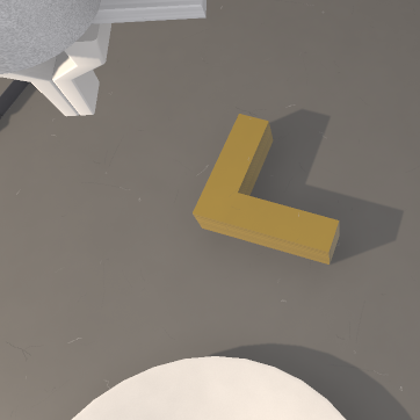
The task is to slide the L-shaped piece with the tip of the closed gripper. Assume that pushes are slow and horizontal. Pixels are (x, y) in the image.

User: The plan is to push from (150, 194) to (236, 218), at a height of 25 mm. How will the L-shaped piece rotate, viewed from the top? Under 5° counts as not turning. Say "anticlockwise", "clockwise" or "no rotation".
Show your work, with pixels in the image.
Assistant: In the image, it goes mostly right.
The center of mass is at (257, 198). Projected to the push's height, it's at (255, 193).
The push's line passes below the center of mass.
Pushing right, below the center of mass, turns it counterclockwise.
Answer: anticlockwise
